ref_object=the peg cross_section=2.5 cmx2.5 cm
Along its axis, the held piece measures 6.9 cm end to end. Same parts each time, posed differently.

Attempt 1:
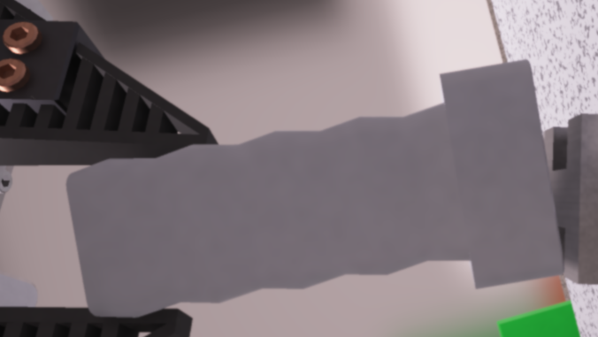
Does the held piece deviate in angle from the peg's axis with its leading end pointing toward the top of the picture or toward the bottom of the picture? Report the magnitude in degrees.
up, 11°

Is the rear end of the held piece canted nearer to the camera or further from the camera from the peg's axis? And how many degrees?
further, 4°

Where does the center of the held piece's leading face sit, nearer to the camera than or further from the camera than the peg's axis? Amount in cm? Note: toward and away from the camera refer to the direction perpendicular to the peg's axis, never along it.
further, 0.16 cm

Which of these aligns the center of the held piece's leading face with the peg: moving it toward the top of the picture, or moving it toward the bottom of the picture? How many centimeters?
down, 0.49 cm
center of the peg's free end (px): (558, 198)
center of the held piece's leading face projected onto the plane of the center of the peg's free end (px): (557, 169)
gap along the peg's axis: 0.42 cm

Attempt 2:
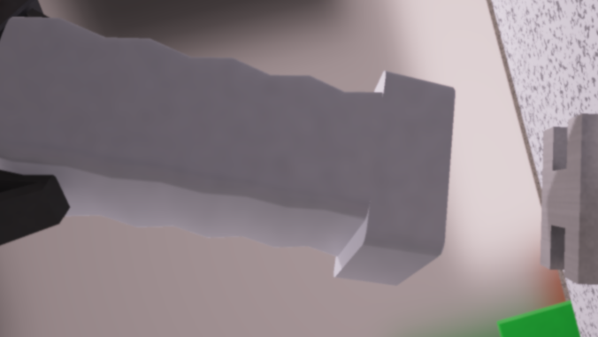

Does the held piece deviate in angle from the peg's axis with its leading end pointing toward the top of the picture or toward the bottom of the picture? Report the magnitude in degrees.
down, 9°

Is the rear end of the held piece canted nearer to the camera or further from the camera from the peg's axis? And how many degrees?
nearer, 13°

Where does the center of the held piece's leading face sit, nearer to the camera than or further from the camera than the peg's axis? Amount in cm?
further, 1.86 cm

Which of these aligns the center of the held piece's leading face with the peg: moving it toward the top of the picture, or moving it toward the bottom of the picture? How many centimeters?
down, 0.03 cm
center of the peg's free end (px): (558, 198)
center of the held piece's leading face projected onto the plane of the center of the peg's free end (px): (534, 195)
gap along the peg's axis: 2.20 cm

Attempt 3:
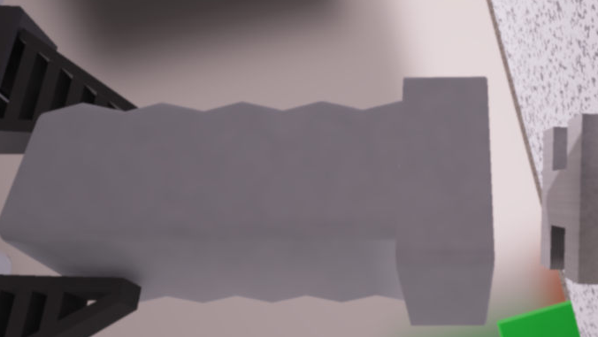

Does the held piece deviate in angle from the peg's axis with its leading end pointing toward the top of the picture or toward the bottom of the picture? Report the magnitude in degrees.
up, 2°

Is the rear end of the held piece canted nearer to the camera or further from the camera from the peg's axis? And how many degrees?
further, 5°

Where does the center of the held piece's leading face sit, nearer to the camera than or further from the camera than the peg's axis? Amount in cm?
further, 0.06 cm

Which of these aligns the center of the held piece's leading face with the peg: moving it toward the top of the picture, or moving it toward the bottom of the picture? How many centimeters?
up, 0.19 cm
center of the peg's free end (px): (558, 198)
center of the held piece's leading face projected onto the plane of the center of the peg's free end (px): (557, 209)
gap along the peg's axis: 1.19 cm

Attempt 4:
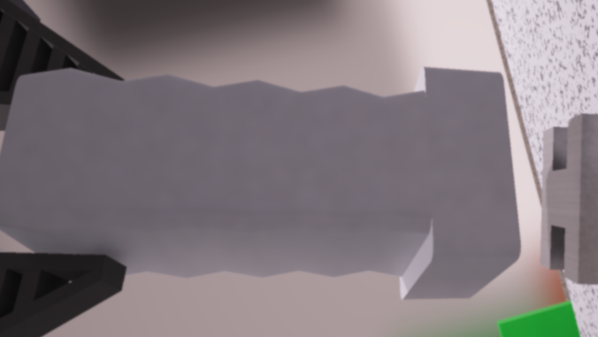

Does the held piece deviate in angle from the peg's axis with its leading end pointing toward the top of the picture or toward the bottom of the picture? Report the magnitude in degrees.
0°

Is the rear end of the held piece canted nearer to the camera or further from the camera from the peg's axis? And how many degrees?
nearer, 9°

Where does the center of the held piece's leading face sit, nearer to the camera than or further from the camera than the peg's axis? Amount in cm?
further, 0.71 cm

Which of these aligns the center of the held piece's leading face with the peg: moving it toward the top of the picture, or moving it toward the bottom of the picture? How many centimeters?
down, 0.05 cm
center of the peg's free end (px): (558, 198)
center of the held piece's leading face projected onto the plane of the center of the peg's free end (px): (548, 194)
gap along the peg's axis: 1.15 cm

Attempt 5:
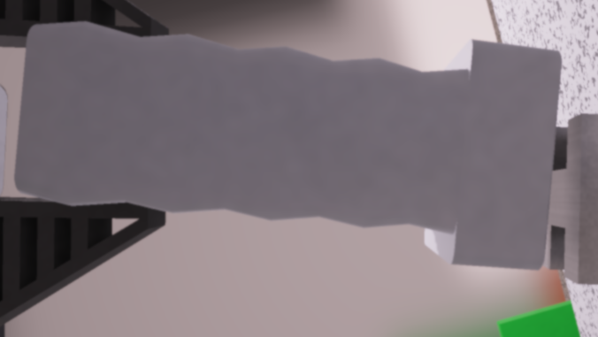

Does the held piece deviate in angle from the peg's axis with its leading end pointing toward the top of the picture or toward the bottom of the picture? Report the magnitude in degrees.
down, 4°

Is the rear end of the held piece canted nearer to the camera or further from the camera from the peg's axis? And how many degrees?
nearer, 6°

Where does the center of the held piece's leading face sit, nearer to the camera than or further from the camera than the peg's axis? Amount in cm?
further, 0.08 cm

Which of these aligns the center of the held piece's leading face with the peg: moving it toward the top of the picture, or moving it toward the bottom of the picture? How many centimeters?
down, 0.56 cm
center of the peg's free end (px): (558, 198)
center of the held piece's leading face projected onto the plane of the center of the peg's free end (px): (558, 164)
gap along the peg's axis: 0.62 cm

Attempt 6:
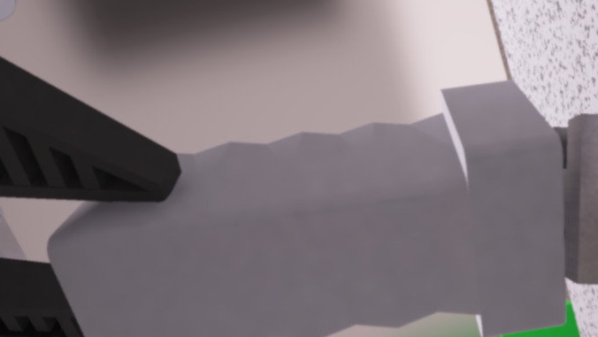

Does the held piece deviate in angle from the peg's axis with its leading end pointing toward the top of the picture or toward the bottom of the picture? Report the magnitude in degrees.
up, 10°

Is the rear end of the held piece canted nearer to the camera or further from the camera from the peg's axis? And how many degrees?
0°

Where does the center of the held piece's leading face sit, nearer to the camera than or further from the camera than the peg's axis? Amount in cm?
further, 0.03 cm

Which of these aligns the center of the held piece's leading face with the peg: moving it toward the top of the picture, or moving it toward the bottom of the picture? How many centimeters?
down, 0.05 cm
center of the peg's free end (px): (558, 198)
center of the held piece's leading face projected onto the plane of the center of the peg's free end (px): (558, 194)
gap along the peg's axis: 0.36 cm
